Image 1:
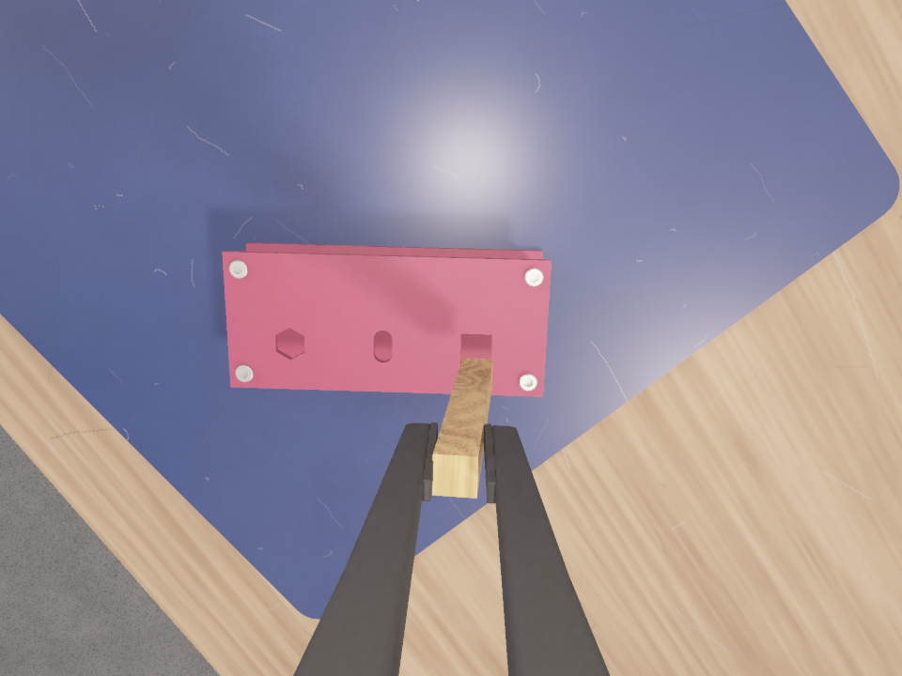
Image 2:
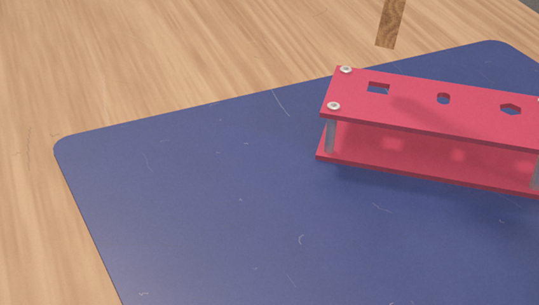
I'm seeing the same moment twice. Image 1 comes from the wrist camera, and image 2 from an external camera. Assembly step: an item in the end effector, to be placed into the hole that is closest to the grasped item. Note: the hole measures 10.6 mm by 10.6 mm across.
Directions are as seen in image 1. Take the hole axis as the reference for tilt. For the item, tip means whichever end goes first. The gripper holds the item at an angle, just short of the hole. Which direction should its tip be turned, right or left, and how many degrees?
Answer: Left, 4 degrees

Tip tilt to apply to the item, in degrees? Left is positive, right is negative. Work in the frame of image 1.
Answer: +4°

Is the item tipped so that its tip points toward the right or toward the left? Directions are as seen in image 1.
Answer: Its tip points toward the right.

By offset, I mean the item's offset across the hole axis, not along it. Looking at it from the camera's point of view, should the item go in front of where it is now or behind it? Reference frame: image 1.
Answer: front

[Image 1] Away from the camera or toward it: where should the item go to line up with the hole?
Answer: Toward it
